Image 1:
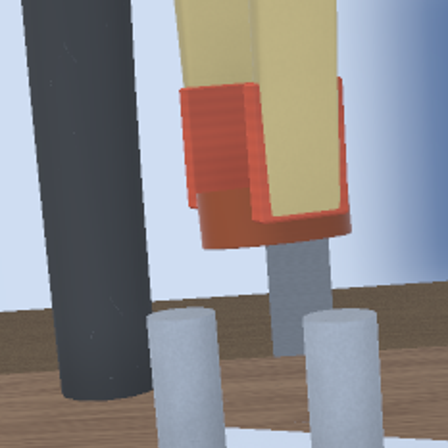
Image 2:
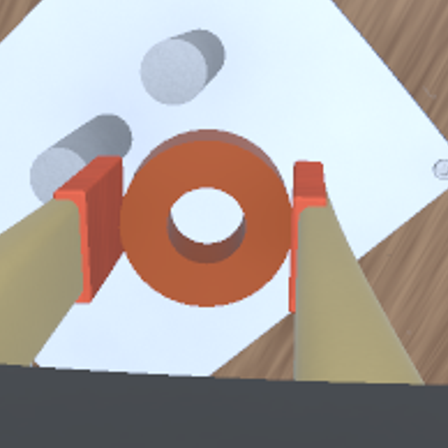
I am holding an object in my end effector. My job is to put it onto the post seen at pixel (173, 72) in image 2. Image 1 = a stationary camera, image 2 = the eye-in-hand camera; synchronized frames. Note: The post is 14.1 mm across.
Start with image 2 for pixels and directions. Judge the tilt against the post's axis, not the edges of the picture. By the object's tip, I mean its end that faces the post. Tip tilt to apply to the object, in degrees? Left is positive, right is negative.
-4.8°

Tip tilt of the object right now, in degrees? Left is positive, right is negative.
+4.8°

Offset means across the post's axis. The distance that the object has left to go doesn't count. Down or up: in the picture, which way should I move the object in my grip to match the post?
up

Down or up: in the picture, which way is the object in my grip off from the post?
down

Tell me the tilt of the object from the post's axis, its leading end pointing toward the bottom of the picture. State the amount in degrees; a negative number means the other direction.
-0.2

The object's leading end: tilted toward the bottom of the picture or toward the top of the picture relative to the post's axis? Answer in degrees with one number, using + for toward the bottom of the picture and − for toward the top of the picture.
-0.2

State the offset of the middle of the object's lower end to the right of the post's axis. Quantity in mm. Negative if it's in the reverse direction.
7.6

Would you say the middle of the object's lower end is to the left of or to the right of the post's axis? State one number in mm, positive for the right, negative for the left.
7.6
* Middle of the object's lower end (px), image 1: (276, 241)
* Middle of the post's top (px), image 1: (180, 314)
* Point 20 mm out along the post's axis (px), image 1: (172, 217)
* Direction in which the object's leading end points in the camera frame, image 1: [0.11, 0.99, 0.13]
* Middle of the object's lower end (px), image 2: (207, 208)
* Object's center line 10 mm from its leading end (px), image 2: (206, 223)
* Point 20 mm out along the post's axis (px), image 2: (157, 82)
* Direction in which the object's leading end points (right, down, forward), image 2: [-0.08, -0.35, 0.93]
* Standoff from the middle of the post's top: 11.3 mm
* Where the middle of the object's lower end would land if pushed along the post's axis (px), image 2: (212, 194)
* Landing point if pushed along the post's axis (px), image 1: (280, 291)
